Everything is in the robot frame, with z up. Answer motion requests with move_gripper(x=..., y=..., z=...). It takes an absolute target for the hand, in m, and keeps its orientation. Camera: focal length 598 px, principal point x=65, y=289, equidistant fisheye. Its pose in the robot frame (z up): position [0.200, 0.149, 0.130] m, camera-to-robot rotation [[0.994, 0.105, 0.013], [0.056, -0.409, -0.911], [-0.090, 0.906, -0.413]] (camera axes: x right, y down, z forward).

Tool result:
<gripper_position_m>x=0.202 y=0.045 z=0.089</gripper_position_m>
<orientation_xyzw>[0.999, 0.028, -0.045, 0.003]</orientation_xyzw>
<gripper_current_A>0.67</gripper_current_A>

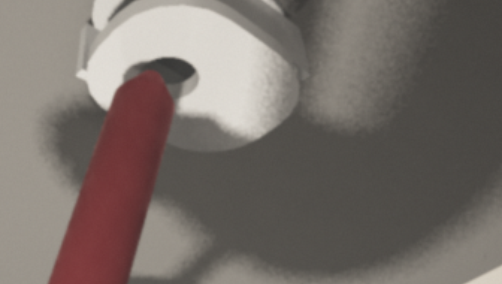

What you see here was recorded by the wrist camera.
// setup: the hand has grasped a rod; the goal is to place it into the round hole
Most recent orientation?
[0.999, 0.028, -0.045, 0.003]
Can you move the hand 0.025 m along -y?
move_gripper(x=0.202, y=0.020, z=0.089)
